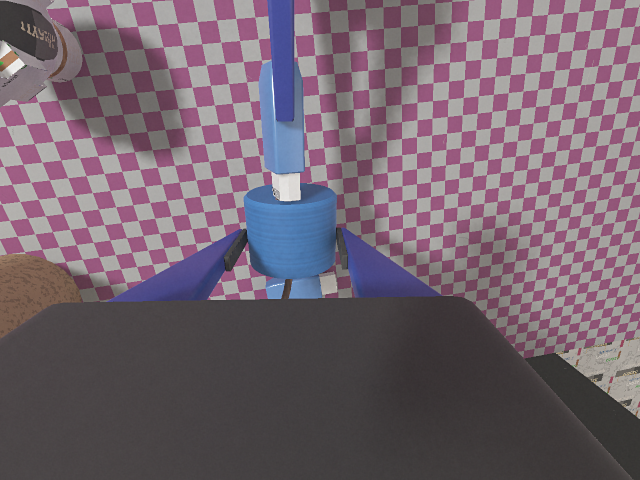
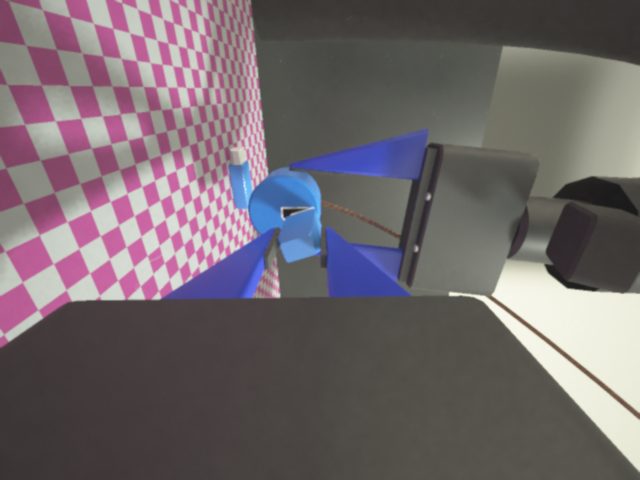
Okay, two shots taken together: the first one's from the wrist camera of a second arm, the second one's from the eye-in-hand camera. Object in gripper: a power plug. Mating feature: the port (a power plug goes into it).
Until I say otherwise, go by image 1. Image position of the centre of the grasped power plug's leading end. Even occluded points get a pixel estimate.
[285, 197]
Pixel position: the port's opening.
[286, 196]
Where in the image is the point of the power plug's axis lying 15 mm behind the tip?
[283, 161]
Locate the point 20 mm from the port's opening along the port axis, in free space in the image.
[284, 150]
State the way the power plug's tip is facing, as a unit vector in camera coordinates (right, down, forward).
[0.00, 0.92, 0.40]
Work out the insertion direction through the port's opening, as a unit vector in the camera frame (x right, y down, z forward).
[0.00, 0.92, 0.40]
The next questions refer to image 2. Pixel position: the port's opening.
[295, 215]
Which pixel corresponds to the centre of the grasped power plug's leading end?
[304, 216]
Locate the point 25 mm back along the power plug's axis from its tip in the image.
[301, 230]
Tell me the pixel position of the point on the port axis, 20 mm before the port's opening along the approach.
[292, 225]
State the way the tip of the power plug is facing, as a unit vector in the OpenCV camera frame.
[0.01, -0.36, 0.93]
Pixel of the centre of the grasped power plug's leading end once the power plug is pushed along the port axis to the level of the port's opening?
[304, 216]
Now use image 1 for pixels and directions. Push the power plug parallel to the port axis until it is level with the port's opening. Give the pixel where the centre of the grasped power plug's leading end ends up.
[285, 199]
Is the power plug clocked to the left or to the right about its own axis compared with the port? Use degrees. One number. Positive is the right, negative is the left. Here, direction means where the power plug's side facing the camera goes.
17
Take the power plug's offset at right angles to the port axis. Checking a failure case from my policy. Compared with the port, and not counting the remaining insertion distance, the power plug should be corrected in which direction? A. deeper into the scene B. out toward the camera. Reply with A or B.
A
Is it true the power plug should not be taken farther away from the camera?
No
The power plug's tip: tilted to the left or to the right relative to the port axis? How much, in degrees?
0 degrees
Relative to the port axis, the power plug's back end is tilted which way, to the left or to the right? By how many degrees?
0 degrees
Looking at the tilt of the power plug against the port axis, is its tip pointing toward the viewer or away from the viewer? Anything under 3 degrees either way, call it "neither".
neither
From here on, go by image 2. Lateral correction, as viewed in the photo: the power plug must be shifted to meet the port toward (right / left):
Left
